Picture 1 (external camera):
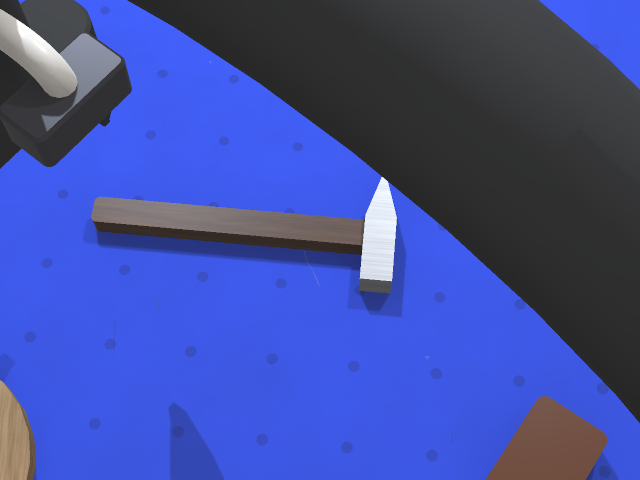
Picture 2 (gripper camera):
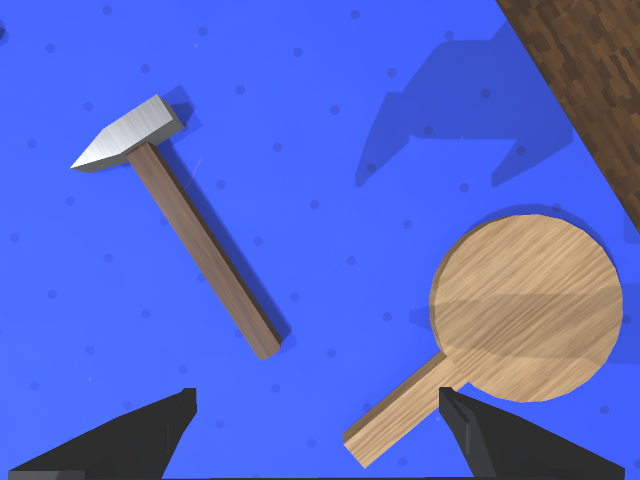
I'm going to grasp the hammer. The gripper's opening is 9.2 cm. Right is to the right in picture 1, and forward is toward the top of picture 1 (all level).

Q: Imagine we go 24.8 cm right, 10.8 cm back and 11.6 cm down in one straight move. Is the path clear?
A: Yes
